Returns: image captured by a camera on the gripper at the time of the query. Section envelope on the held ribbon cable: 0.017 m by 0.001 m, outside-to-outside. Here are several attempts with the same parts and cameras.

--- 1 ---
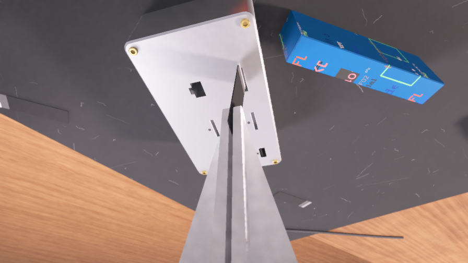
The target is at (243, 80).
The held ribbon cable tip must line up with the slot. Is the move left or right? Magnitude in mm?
1 mm right
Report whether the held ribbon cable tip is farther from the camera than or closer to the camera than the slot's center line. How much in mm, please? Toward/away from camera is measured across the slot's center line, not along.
5 mm closer
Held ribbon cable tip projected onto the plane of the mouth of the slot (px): (241, 73)
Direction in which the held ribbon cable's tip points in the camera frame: [0.09, -0.65, 0.76]

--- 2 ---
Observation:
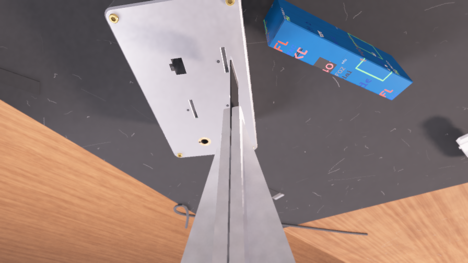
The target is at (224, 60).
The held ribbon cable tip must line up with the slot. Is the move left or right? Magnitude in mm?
6 mm left
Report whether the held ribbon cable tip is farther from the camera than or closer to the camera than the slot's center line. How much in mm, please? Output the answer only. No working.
1 mm closer
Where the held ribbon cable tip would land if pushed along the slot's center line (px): (233, 58)
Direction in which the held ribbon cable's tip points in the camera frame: [-0.01, -0.73, 0.68]

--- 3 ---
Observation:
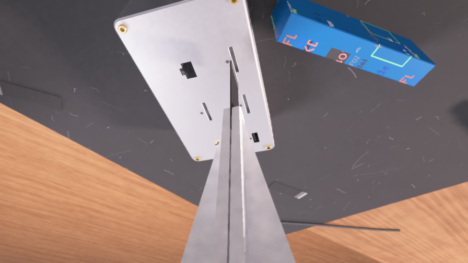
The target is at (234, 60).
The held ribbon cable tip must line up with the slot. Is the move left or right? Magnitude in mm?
0 mm
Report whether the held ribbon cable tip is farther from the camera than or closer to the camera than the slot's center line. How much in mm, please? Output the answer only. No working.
0 mm
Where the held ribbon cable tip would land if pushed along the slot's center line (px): (234, 60)
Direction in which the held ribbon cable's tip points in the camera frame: [-0.01, -0.72, 0.69]

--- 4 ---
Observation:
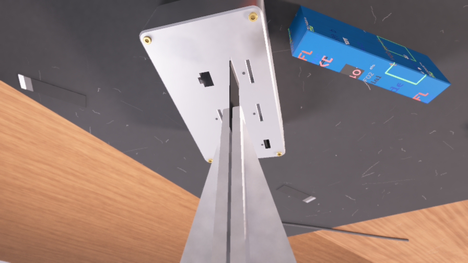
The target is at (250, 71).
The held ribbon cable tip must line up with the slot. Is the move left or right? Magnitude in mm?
10 mm right
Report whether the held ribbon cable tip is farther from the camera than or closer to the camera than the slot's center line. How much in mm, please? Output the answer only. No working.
9 mm closer
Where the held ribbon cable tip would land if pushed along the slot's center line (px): (235, 58)
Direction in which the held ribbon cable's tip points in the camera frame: [-0.01, -0.72, 0.69]

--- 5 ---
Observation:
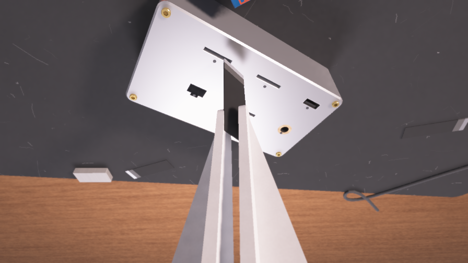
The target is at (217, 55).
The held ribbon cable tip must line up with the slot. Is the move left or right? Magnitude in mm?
10 mm left
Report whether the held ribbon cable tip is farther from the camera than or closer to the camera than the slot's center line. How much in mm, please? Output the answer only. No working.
5 mm farther
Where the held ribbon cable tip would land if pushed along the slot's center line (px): (233, 63)
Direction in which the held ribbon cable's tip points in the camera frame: [-0.03, -0.73, 0.68]
